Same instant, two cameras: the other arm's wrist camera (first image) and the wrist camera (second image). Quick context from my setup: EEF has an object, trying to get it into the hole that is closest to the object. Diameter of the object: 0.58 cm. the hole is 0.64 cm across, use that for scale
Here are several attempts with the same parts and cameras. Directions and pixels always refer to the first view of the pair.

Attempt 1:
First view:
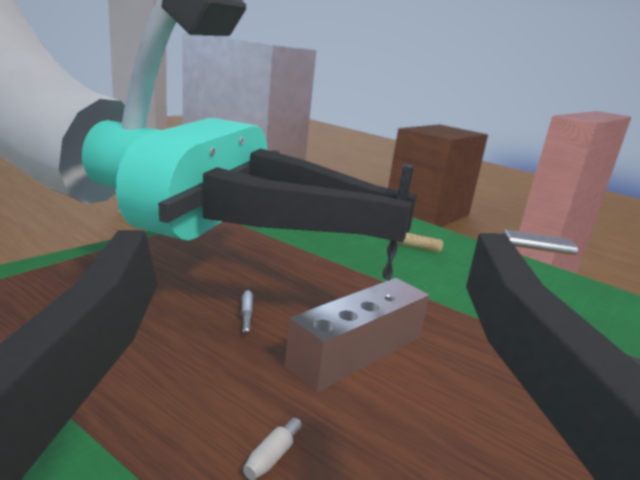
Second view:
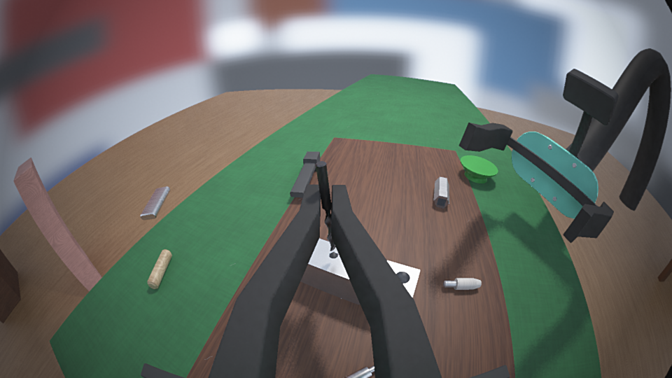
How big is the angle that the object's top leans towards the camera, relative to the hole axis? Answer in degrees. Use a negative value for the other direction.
-4
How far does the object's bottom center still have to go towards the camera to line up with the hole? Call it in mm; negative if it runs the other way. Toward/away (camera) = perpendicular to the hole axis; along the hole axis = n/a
0.9

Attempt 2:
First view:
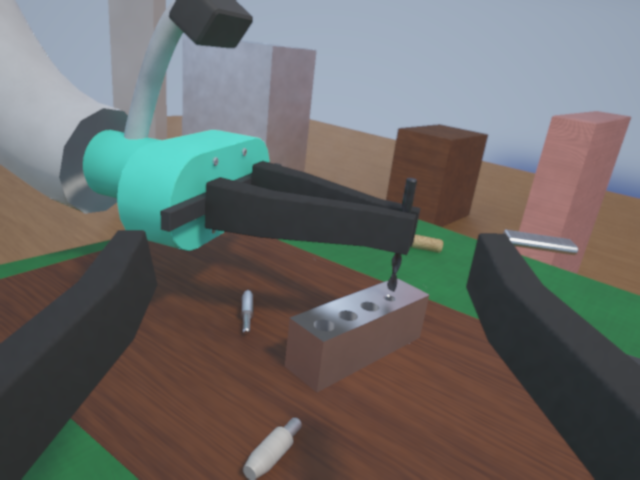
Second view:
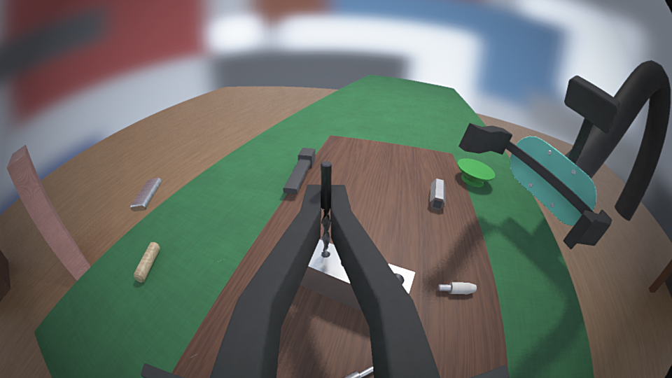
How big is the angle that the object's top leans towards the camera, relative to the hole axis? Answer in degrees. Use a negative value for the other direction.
0
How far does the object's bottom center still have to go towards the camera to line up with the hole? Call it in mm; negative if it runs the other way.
0.0

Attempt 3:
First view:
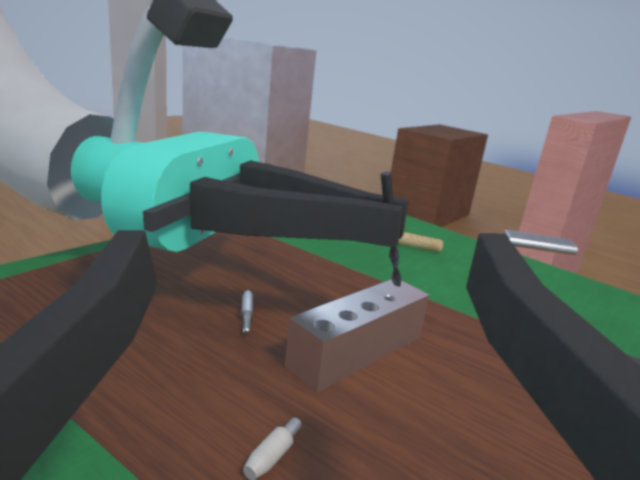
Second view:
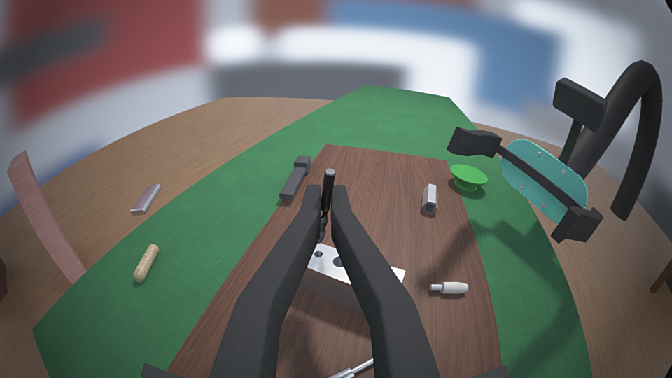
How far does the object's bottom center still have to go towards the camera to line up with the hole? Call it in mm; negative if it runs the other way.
-1.9

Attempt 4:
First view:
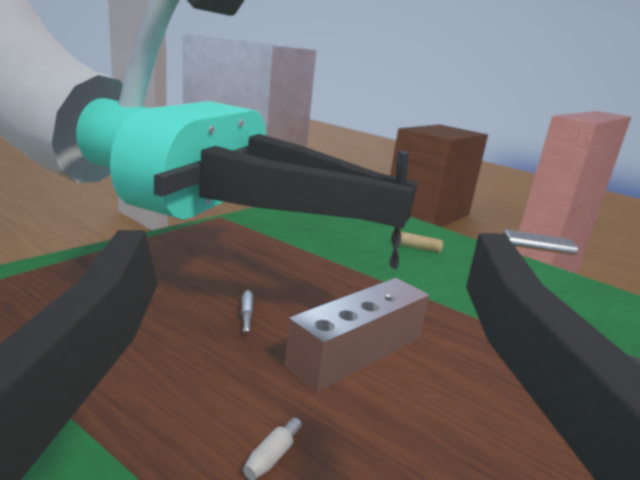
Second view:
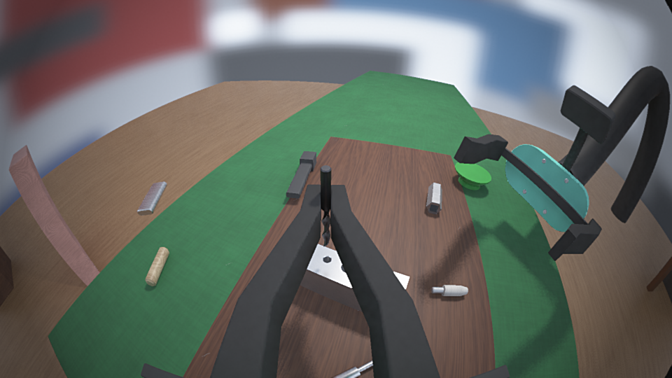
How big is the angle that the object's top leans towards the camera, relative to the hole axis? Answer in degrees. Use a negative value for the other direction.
-1
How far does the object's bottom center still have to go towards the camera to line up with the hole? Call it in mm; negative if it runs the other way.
1.0

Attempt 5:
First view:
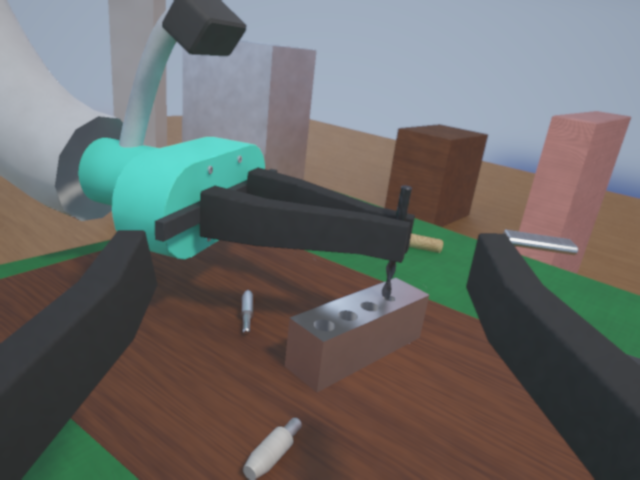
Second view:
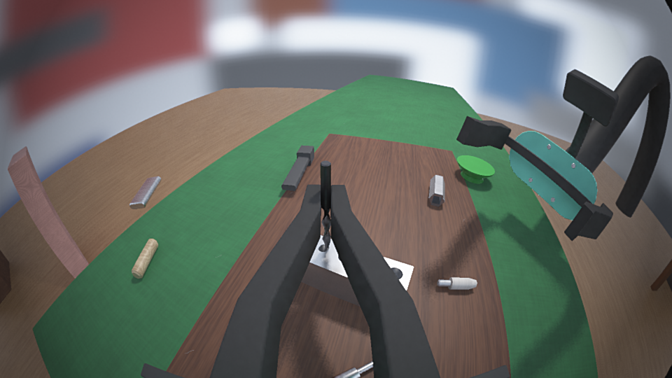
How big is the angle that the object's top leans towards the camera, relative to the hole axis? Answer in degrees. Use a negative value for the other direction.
0
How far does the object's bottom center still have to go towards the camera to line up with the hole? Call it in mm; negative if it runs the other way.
-2.2

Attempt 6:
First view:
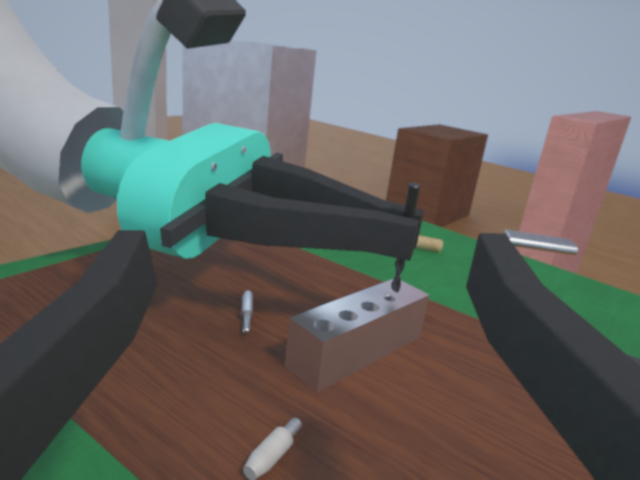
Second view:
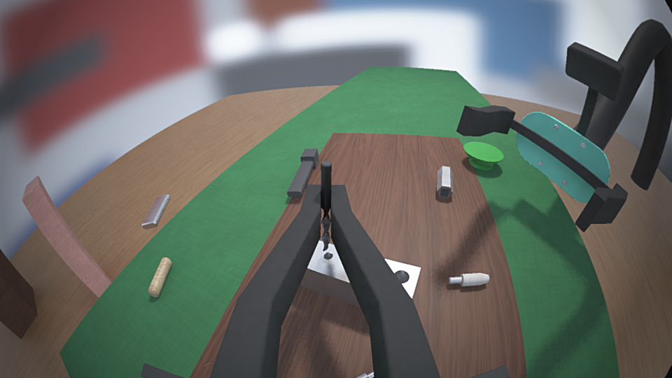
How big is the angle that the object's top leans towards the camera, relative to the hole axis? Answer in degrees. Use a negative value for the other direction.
7
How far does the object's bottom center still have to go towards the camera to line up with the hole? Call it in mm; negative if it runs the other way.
0.9
